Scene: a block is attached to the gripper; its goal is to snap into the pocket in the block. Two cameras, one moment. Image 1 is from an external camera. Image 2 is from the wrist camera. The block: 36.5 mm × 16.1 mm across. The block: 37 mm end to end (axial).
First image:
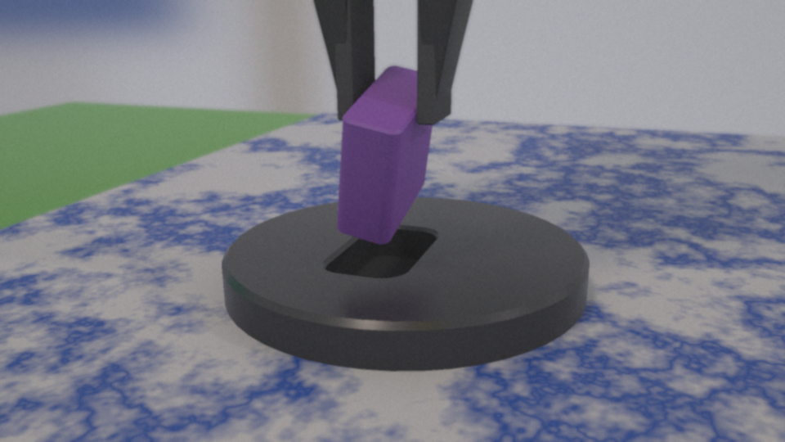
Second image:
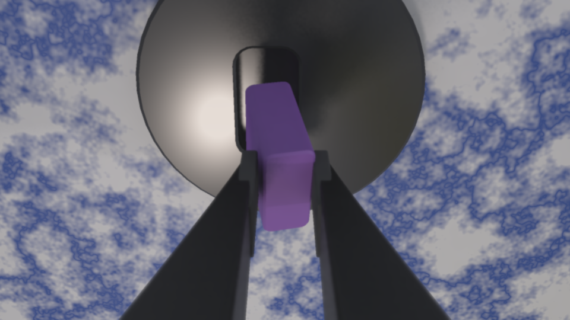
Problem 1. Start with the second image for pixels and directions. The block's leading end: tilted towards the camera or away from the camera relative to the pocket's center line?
towards
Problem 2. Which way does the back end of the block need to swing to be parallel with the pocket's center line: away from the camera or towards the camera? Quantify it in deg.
towards, 16°
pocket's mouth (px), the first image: (384, 248)
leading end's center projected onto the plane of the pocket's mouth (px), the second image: (268, 108)
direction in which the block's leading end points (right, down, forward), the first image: [-0.09, 0.79, 0.61]
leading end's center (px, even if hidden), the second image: (267, 122)
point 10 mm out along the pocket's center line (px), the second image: (267, 114)
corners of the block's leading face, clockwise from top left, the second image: (246, 85), (288, 81), (285, 154), (248, 158)
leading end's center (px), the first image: (382, 205)
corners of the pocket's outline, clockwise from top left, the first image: (317, 269), (373, 223), (441, 230), (397, 279)
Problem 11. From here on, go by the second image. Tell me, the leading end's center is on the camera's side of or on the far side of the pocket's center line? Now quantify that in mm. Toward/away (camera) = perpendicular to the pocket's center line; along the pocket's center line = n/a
far side, 1.2 mm
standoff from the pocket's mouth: 14.1 mm
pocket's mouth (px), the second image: (267, 105)
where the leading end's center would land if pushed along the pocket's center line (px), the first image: (383, 249)
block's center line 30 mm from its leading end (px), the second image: (283, 180)
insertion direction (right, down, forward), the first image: [0.01, 0.95, 0.31]
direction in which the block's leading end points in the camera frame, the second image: [-0.21, -0.68, 0.70]
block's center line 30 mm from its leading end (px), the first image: (391, 117)
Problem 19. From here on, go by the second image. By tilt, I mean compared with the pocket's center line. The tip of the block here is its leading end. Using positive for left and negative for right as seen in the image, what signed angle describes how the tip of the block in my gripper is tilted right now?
13°
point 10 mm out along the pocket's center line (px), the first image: (383, 217)
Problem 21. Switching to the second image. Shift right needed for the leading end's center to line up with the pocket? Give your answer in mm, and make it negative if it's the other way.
-0.3
